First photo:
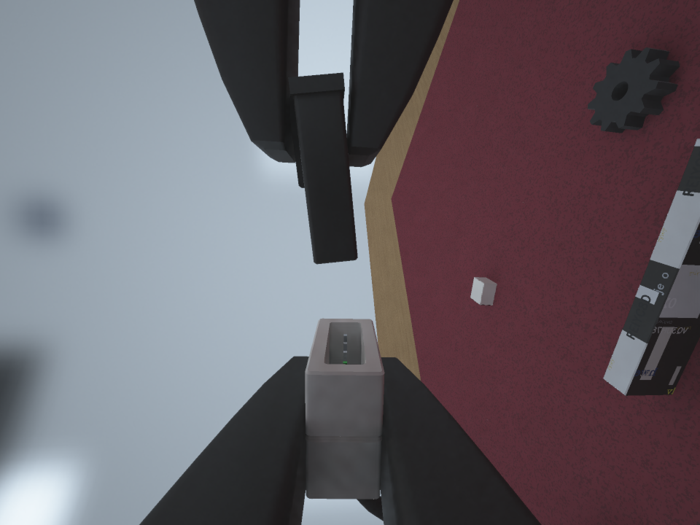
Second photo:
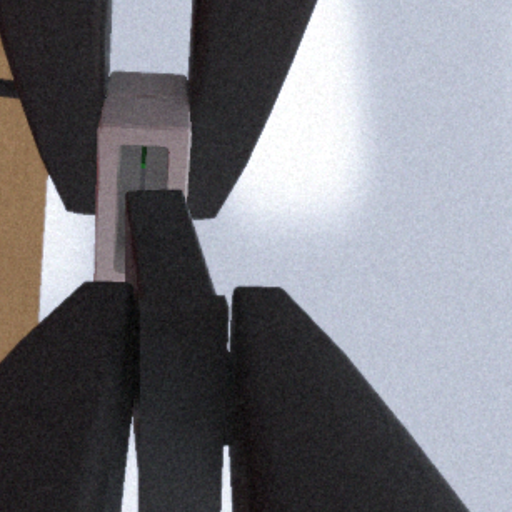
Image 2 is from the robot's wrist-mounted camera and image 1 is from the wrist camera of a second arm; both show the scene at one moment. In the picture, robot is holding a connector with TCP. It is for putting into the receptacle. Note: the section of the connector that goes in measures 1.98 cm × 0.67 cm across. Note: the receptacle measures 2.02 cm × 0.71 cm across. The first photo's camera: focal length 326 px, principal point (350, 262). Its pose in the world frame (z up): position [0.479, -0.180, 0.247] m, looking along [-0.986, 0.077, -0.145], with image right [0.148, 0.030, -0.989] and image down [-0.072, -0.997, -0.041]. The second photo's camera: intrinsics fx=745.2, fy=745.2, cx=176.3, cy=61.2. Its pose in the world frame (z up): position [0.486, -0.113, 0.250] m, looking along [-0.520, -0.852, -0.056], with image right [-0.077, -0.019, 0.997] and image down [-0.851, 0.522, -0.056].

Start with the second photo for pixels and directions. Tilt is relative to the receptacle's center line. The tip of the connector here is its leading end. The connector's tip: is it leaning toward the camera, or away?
away
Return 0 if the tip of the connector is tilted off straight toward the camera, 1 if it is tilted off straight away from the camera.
1
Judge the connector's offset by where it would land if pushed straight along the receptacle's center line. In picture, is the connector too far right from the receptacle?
Yes
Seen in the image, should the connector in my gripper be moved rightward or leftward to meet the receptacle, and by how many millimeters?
Leftward, 2 mm
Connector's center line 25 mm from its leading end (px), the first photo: (319, 99)
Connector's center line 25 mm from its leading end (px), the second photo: (182, 421)
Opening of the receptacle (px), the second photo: (140, 211)
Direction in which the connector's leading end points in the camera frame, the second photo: [-0.13, -0.25, 0.96]
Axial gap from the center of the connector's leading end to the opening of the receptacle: 18 mm
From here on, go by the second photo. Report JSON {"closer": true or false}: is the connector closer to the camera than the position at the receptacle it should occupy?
{"closer": true}
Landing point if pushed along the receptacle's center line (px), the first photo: (334, 346)
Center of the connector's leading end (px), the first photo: (335, 250)
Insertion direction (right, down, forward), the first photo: [-0.02, 0.99, 0.16]
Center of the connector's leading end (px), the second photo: (153, 267)
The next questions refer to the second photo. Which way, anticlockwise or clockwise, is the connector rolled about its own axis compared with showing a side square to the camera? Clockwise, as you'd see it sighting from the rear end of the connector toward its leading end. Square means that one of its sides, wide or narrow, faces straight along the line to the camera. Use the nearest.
Clockwise
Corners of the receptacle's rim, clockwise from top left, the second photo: (117, 144), (170, 146), (162, 274), (113, 272)
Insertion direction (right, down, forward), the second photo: [-0.01, -0.30, 0.95]
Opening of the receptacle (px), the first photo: (345, 340)
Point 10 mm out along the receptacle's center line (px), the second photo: (138, 250)
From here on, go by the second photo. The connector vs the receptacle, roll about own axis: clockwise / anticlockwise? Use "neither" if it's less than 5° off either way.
neither
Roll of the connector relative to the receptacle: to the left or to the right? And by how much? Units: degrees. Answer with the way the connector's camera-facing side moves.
Left, 2°
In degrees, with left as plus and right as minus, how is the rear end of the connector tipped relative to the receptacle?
-6°
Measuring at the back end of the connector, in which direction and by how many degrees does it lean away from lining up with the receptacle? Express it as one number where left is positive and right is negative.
-6°
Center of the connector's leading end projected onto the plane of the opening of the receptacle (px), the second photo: (155, 194)
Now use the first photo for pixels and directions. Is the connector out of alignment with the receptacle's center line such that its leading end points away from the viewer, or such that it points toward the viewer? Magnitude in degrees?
Away, 3°
